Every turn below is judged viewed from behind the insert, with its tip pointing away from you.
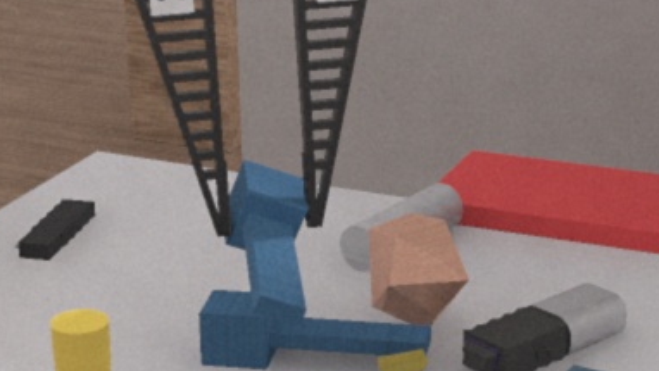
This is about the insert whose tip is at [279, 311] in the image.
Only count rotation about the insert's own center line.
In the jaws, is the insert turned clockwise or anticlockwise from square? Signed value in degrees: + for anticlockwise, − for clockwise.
22.5
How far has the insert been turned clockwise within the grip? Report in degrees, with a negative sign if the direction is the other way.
-22.5
